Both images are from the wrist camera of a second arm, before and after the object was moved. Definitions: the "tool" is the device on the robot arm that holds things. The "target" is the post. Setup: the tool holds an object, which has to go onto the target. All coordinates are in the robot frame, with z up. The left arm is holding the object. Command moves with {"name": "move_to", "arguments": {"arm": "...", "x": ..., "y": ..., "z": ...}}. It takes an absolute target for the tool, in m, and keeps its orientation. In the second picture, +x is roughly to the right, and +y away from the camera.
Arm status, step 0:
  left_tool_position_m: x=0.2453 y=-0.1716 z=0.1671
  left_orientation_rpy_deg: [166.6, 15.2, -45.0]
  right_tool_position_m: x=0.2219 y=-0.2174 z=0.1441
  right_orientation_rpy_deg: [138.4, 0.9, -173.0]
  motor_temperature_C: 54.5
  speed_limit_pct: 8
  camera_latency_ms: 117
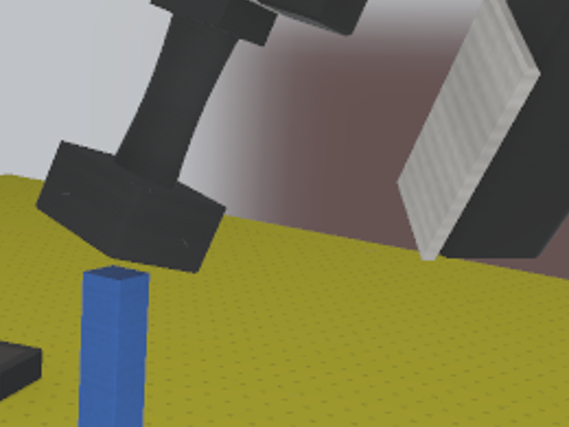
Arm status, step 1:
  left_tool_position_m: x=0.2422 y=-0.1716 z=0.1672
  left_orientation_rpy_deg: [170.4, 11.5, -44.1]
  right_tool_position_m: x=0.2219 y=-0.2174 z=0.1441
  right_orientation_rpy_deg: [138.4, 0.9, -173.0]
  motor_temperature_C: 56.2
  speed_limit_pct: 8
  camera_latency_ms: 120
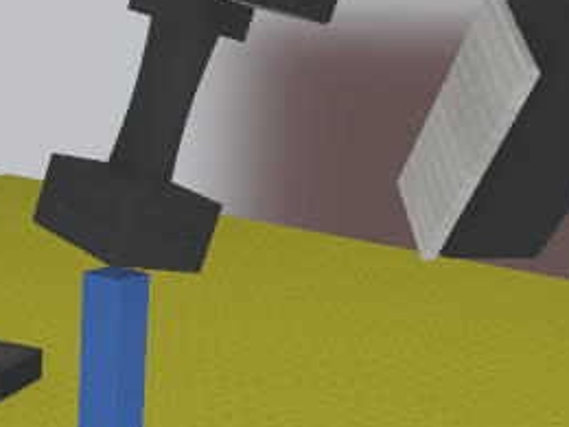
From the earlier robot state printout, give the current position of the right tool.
x=0.2219 y=-0.2174 z=0.1441

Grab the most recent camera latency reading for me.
120 ms

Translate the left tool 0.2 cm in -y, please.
{"name": "move_to", "arguments": {"arm": "left", "x": 0.2422, "y": -0.1736, "z": 0.1672}}
